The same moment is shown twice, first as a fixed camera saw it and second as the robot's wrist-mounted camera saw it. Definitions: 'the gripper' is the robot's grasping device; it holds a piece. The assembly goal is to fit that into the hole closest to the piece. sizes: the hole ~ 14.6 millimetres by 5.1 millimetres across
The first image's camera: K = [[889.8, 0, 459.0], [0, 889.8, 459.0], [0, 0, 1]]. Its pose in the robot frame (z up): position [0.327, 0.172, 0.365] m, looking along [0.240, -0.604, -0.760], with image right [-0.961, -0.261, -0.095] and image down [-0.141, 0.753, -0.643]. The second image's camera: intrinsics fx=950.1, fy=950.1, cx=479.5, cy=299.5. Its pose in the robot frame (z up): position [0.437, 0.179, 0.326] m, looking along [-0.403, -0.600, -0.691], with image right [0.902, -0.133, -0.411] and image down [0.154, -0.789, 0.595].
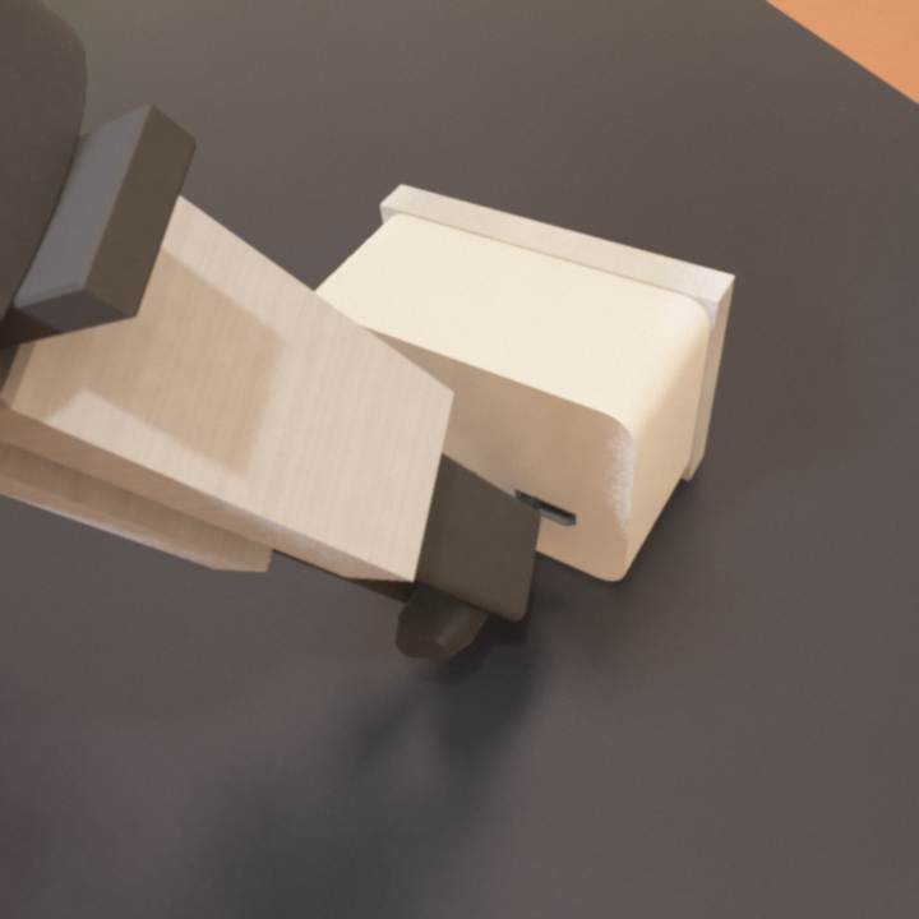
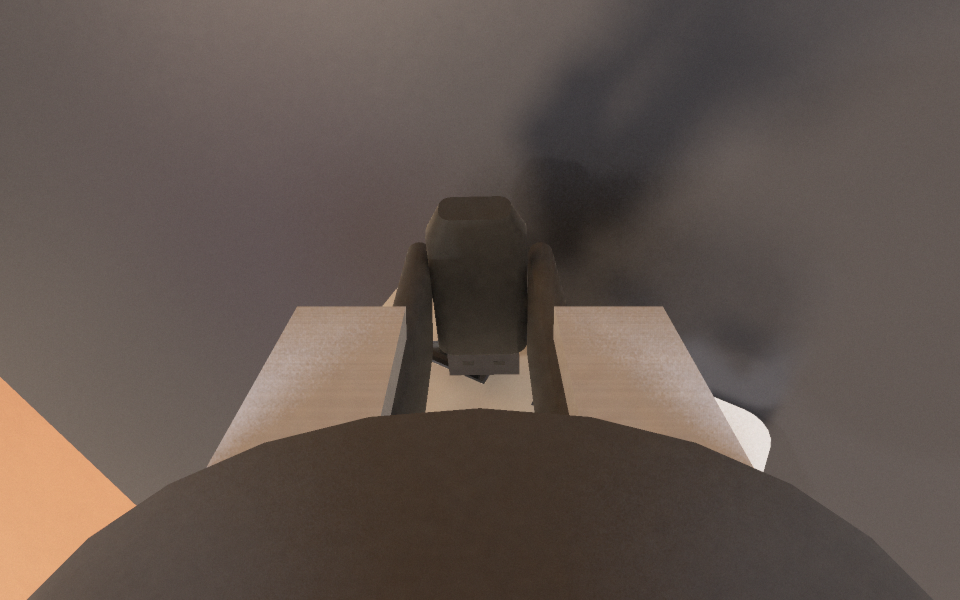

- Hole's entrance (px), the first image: [545, 509]
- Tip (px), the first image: [514, 504]
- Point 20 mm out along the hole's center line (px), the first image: [502, 574]
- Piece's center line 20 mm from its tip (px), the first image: [477, 562]
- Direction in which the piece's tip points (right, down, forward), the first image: [0.44, -0.58, 0.68]
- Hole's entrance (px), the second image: [455, 359]
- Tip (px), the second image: [484, 366]
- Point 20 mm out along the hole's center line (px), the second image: [467, 289]
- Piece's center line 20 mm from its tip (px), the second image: [480, 304]
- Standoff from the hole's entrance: 2.6 mm
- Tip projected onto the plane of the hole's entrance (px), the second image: [483, 374]
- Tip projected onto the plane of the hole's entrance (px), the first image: [520, 496]

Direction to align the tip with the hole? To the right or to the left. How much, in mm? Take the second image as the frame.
6.1 mm left

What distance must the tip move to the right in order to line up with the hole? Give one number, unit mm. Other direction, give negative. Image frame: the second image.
-6.1

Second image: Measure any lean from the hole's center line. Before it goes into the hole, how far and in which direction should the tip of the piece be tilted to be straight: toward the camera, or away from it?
8.4° toward the camera

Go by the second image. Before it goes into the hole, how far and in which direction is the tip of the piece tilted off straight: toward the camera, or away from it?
8.4° away from the camera

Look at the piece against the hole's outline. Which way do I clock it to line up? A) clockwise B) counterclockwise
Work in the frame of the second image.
A

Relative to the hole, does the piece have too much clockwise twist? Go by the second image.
No.

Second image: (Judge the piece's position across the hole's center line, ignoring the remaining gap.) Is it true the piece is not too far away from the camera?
Yes

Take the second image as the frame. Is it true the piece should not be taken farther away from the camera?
No

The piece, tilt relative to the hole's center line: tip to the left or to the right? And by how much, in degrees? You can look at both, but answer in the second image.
8.7° right

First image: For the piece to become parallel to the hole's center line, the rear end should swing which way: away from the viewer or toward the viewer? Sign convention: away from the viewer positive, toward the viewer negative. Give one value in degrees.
11.9
